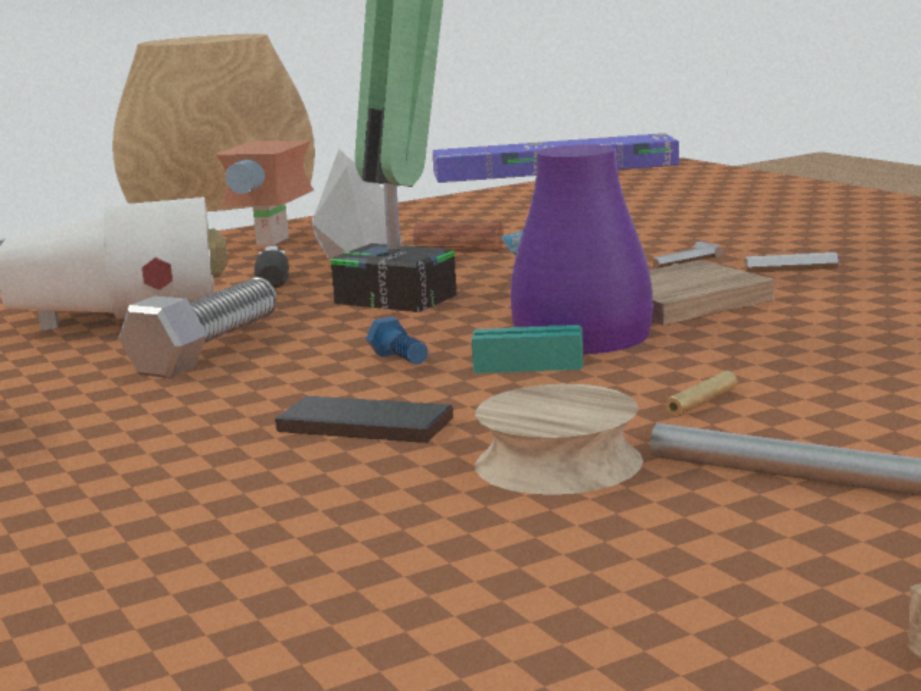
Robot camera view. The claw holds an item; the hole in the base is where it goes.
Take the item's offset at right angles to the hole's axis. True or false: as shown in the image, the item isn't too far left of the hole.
True
